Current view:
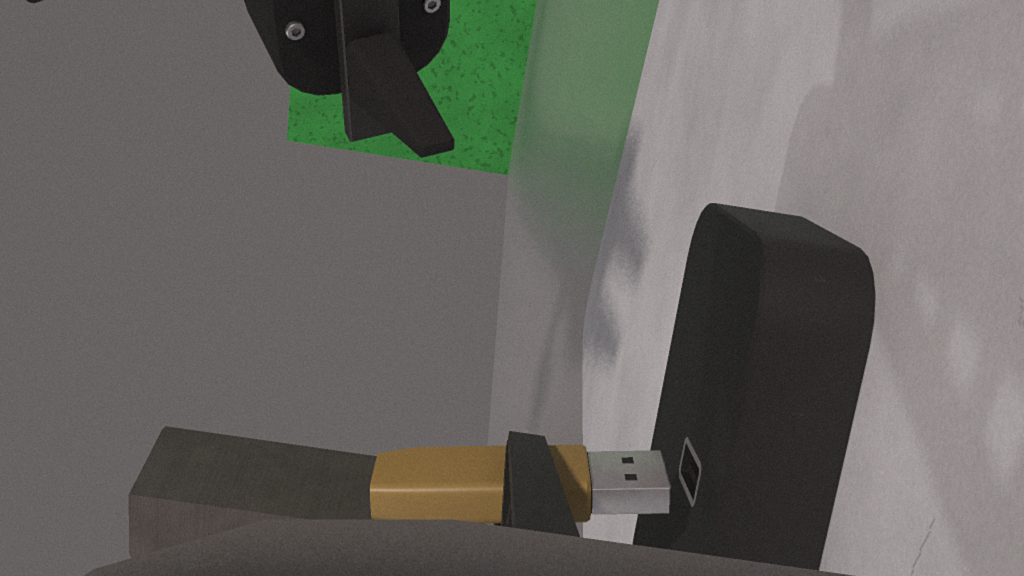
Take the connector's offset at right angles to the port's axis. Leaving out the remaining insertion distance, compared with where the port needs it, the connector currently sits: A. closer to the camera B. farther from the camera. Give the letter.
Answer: A
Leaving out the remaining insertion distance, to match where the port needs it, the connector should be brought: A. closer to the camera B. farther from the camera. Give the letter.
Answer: B
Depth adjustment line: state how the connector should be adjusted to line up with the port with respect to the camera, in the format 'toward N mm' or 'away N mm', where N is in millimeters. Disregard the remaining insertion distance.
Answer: away 6 mm
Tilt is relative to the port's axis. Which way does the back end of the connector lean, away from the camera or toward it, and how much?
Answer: Away from the camera, 5 degrees.
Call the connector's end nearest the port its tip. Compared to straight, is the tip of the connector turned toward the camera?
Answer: Yes
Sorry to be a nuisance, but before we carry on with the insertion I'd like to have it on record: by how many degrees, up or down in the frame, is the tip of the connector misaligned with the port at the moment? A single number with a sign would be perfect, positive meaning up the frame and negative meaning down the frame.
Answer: +9°
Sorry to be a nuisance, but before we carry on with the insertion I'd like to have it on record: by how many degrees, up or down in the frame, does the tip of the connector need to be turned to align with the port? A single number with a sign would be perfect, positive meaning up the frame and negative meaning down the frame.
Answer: -9°
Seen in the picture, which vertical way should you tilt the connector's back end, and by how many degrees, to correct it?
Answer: Up, 9°
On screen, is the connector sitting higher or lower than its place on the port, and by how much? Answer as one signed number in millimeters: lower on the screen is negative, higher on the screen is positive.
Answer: -2 mm
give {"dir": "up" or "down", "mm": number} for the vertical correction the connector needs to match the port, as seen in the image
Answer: {"dir": "up", "mm": 2}
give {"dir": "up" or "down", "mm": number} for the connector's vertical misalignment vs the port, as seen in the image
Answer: {"dir": "down", "mm": 2}
